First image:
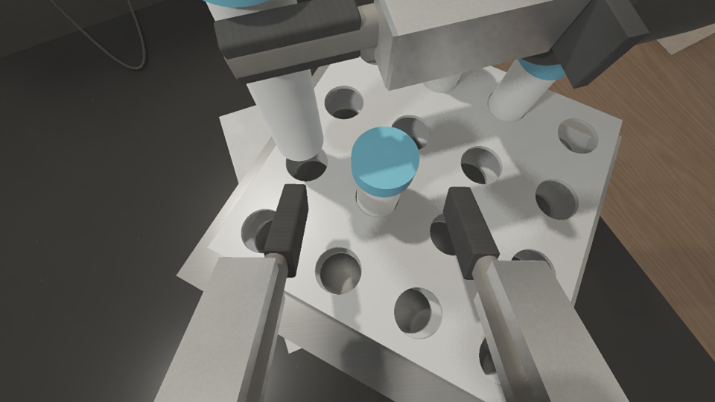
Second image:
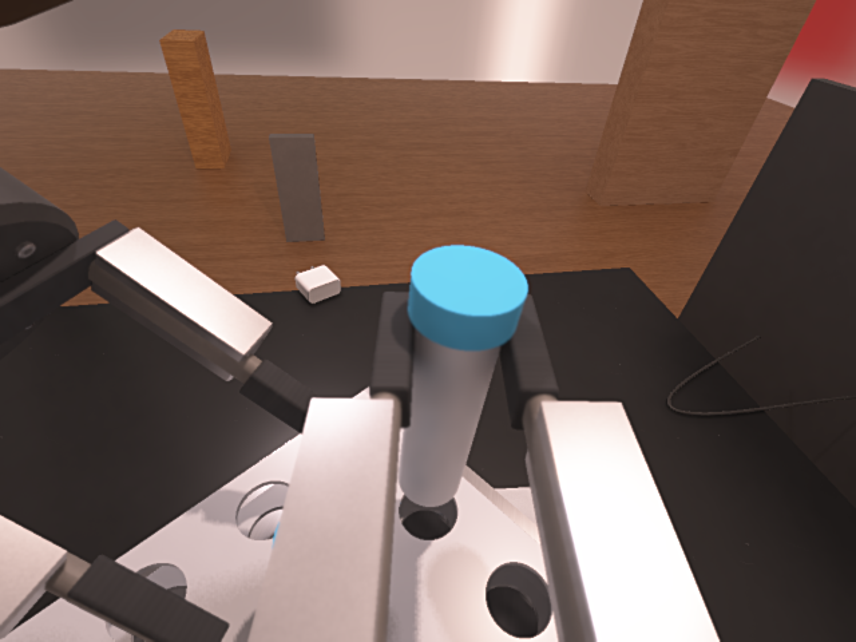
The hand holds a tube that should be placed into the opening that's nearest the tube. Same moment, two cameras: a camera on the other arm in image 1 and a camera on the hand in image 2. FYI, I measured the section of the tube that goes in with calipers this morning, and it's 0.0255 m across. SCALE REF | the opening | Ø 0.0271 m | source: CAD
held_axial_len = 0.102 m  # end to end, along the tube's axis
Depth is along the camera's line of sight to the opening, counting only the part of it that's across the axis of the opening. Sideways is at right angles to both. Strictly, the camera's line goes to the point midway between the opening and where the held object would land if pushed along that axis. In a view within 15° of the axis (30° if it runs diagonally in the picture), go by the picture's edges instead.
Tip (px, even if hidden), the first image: [300, 141]
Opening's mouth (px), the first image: [306, 161]
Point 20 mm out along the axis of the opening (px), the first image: [301, 147]
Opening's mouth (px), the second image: [428, 509]
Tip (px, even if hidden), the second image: [428, 477]
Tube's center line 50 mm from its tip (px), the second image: [444, 401]
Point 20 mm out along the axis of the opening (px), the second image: [431, 487]
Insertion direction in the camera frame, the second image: [-0.07, 0.76, 0.64]
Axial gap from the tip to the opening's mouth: 29.6 mm
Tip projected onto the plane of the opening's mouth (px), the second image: [425, 511]
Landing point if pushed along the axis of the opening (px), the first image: [308, 163]
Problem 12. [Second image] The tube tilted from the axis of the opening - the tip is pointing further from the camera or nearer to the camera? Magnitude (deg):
0 degrees
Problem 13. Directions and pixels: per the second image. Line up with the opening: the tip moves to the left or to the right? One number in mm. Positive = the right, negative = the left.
+1.4
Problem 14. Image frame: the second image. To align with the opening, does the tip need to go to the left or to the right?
Right
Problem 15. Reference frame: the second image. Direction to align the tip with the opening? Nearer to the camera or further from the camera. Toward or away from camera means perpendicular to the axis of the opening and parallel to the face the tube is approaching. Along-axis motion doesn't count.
Further
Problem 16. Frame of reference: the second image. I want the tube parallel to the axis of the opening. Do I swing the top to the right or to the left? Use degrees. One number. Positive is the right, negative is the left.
-3
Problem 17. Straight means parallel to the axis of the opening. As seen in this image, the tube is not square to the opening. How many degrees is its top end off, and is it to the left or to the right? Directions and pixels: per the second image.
3 degrees, to the right
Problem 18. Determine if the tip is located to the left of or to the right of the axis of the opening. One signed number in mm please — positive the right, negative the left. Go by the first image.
+0.8
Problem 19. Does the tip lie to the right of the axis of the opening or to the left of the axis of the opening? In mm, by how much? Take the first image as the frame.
Right, 0.8 mm
